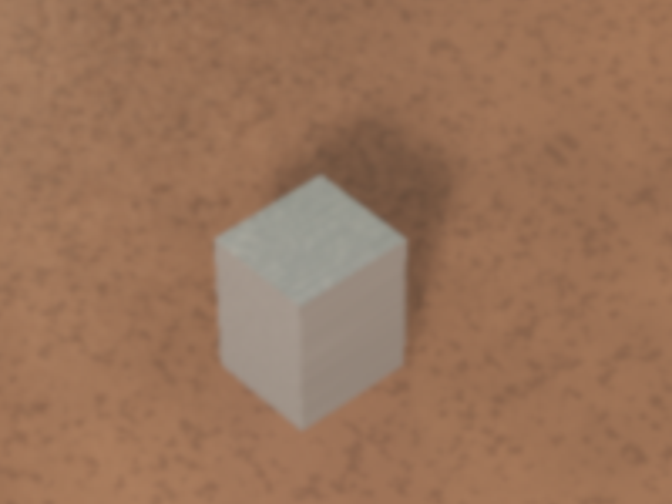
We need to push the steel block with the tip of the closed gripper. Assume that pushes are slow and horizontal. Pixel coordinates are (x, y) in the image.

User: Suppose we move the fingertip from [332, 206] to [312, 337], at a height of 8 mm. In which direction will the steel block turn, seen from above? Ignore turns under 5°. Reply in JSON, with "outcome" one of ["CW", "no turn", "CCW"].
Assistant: {"outcome": "no turn"}
